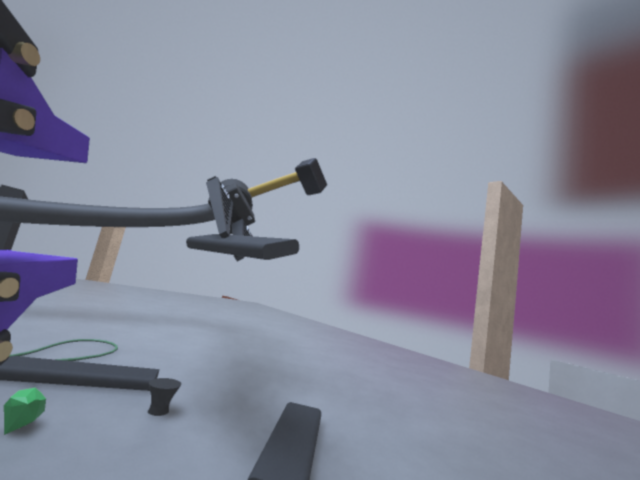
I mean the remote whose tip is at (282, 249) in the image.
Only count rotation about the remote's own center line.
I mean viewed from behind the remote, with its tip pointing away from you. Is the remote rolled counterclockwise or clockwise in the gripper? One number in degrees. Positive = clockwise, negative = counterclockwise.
-29
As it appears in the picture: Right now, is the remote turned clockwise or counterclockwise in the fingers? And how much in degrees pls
clockwise, 29 deg
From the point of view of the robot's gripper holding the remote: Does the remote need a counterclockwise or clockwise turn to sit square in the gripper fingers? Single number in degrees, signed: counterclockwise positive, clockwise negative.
-29
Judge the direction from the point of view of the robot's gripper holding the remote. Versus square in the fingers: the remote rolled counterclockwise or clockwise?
counterclockwise
